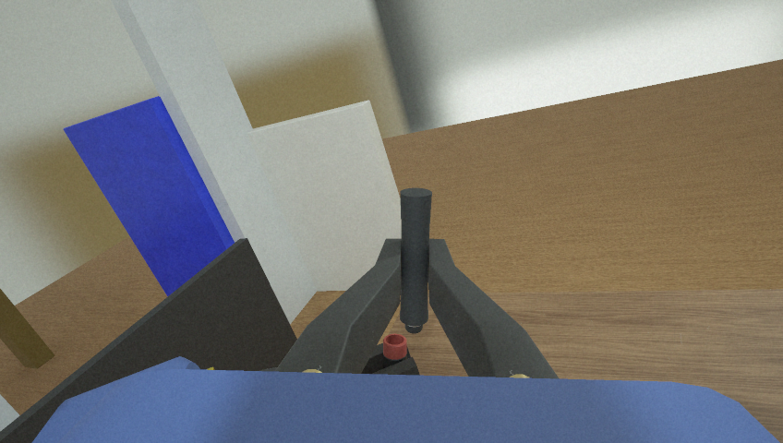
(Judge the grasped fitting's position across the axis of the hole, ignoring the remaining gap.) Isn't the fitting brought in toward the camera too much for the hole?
Yes
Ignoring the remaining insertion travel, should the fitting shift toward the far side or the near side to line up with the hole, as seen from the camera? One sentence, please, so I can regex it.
It should shift toward the far side.
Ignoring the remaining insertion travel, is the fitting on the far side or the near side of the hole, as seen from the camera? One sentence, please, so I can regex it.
It is on the near side.
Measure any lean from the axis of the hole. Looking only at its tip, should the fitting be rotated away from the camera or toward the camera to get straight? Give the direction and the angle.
Toward the camera, 4°
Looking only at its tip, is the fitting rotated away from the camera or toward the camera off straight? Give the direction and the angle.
Away from the camera, 4°
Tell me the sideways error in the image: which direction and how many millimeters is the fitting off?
Right, 8.2 mm
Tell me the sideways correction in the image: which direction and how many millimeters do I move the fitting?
Left, 8.2 mm
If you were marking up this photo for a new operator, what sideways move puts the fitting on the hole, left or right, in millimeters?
Left, 8.2 mm
